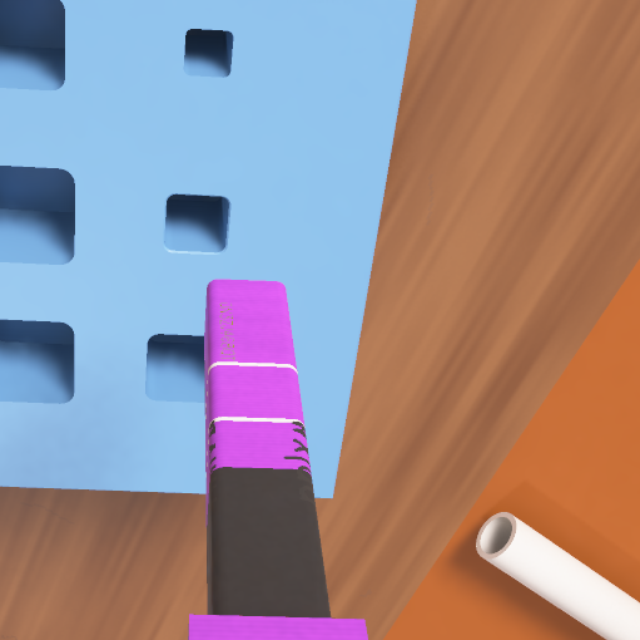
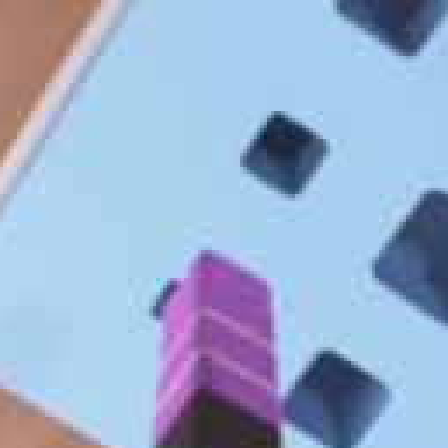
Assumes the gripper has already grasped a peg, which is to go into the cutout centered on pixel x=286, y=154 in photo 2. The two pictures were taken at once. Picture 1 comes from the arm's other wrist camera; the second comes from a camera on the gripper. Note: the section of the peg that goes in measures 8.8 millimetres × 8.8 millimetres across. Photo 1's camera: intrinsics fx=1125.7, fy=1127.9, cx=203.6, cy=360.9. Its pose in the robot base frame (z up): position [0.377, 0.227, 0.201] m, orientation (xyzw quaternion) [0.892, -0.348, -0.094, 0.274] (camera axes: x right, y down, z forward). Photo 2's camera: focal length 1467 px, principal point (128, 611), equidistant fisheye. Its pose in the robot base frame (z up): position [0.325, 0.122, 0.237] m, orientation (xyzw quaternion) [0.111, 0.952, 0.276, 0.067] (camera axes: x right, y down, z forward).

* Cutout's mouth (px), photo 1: (196, 224)
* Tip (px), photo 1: (244, 313)
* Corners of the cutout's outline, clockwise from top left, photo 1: (166, 194), (230, 197), (225, 253), (163, 250)
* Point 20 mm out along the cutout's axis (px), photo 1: (199, 294)
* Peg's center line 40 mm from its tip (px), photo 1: (262, 558)
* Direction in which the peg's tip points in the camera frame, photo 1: [-0.01, -0.54, 0.84]
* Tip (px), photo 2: (217, 297)
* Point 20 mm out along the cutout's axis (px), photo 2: (291, 199)
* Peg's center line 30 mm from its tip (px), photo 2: (216, 426)
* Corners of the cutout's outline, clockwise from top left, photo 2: (276, 107), (335, 145), (295, 201), (236, 164)
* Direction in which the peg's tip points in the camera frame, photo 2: [0.06, -0.56, 0.83]
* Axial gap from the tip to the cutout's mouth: 39.0 mm
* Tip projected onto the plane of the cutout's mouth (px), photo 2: (220, 192)
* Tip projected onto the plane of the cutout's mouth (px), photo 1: (229, 169)

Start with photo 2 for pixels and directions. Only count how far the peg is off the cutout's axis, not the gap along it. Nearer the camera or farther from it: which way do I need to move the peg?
Nearer the camera.

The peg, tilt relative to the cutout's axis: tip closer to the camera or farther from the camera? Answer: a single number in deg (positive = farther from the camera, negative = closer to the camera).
-1

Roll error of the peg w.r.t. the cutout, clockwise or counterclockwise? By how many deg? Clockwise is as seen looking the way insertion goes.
Counterclockwise, 1°

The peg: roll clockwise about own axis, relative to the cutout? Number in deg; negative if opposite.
-1

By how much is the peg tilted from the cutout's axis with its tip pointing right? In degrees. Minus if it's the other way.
0
